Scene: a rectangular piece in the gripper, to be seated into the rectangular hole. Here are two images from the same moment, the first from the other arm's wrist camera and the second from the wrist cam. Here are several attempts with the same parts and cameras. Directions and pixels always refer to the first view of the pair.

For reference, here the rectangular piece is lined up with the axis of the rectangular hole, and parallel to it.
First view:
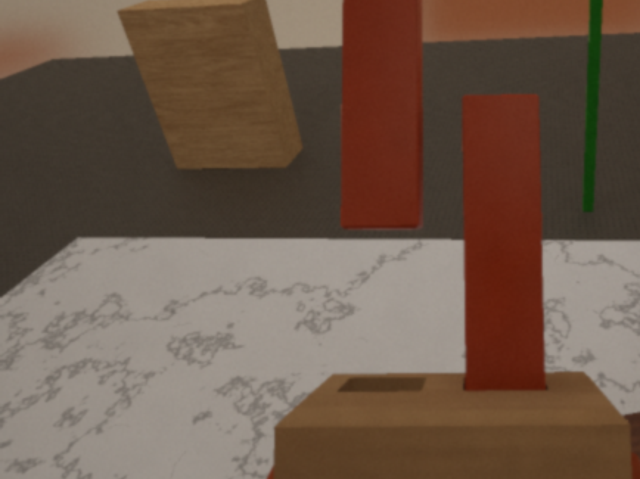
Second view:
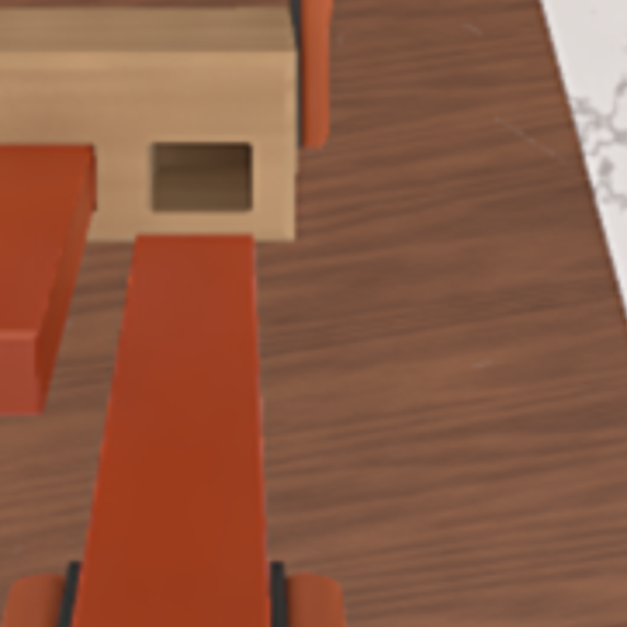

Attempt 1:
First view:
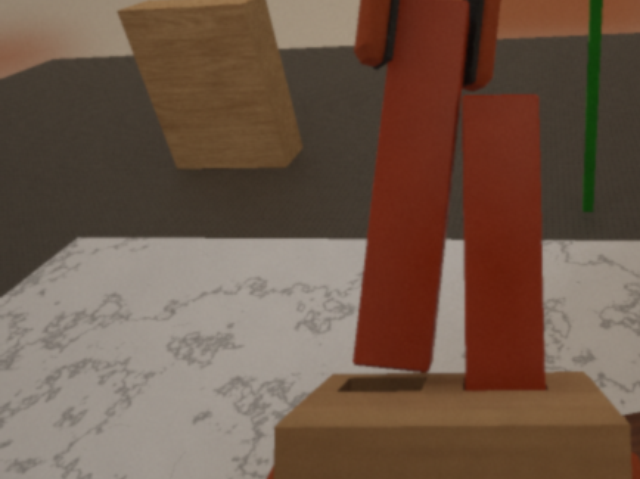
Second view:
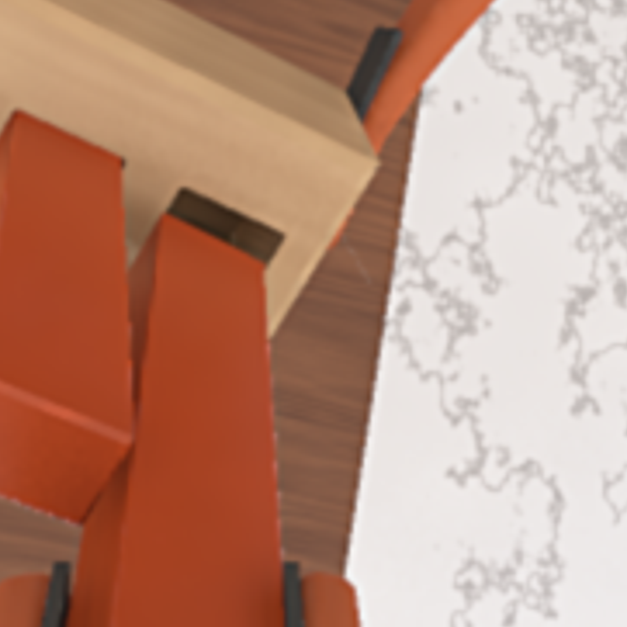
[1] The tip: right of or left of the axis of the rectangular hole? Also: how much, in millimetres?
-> right, 1.9 mm

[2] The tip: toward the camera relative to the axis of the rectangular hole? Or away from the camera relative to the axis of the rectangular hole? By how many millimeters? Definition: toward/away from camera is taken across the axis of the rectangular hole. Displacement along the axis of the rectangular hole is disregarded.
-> away, 2.2 mm

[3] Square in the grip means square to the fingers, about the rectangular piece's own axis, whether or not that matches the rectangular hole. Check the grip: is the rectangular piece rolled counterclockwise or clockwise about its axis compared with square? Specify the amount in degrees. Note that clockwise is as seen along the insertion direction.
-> clockwise, 29 degrees

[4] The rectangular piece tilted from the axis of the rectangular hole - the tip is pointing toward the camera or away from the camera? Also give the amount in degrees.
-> away, 1 degree
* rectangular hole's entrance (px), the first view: x=383, y=384

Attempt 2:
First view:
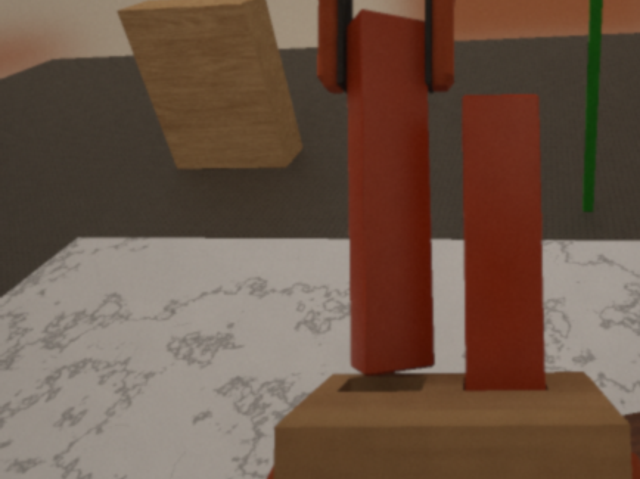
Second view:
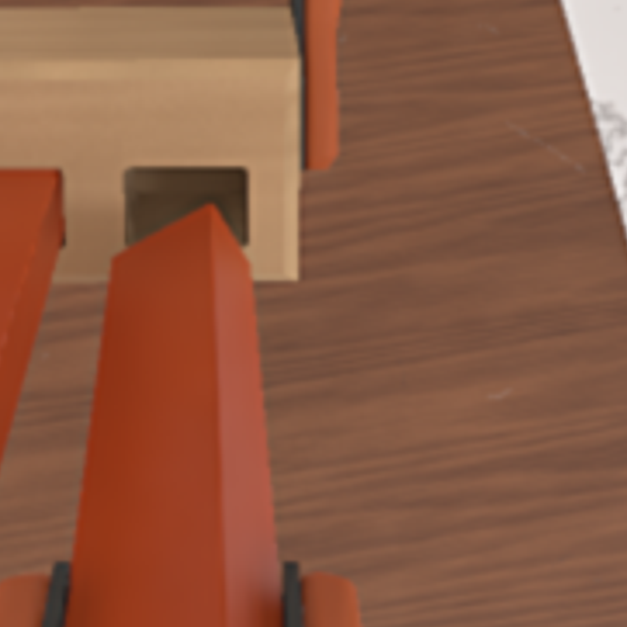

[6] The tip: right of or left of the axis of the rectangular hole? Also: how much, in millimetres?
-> right, 1.7 mm

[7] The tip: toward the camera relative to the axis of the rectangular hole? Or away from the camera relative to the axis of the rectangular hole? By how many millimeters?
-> away, 5.9 mm

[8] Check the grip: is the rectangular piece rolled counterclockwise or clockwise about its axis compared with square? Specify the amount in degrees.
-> counterclockwise, 30 degrees

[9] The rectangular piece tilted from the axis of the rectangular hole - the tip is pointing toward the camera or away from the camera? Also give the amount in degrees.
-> toward, 1 degree
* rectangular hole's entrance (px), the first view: x=383, y=384

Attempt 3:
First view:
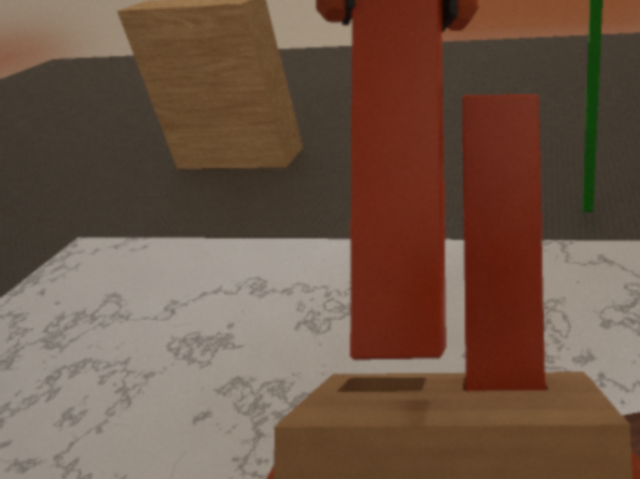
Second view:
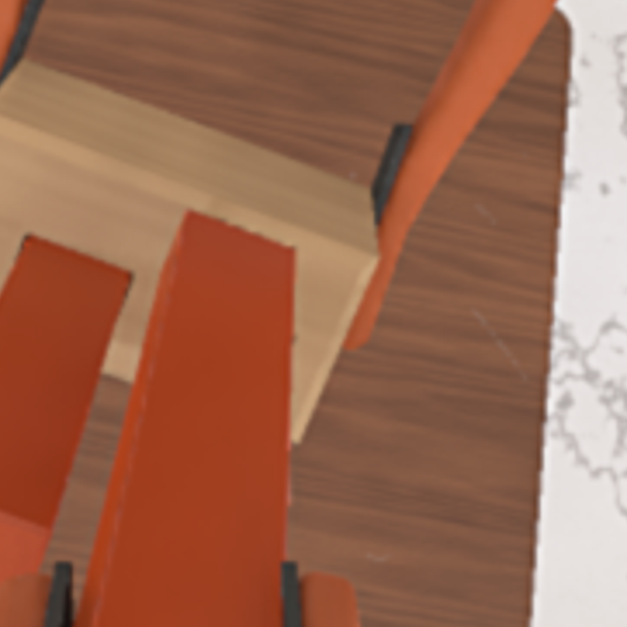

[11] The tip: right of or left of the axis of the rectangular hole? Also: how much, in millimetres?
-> right, 2.9 mm

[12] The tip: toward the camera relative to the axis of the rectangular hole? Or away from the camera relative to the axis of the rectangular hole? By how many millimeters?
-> toward, 15.7 mm

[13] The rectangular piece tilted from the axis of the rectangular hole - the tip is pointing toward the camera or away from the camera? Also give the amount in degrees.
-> toward, 3 degrees
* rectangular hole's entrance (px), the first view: x=383, y=384

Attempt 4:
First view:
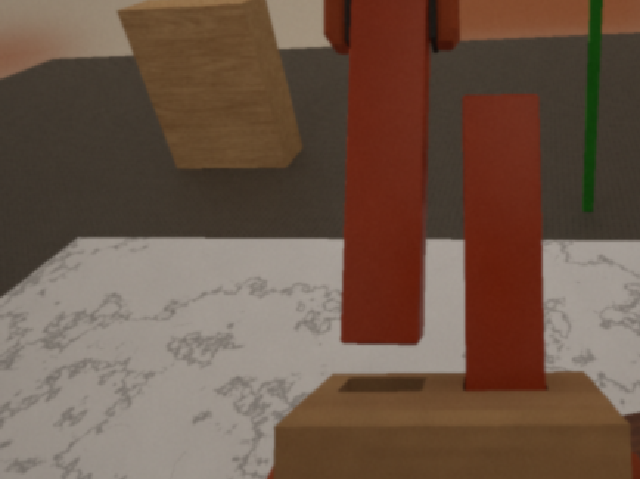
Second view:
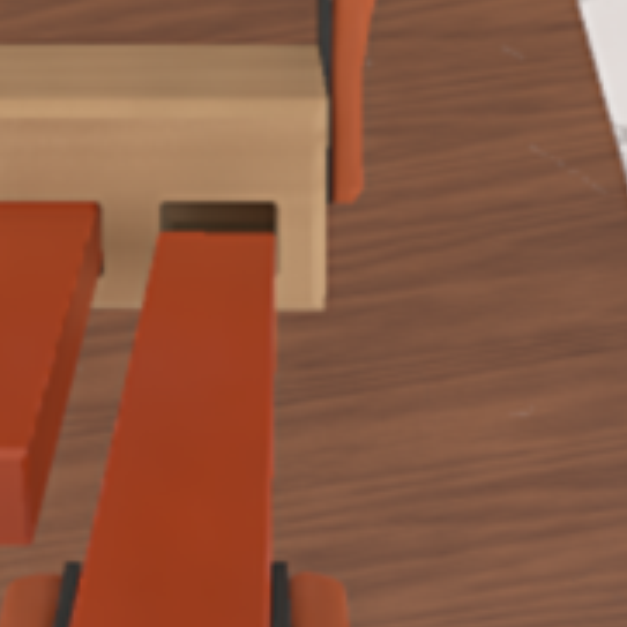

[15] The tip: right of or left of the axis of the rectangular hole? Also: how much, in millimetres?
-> 0.0 mm

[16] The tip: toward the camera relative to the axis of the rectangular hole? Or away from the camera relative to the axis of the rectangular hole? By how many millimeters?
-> 0.0 mm

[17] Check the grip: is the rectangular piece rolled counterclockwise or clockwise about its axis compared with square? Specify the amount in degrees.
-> 0 degrees
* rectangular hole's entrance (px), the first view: x=383, y=384
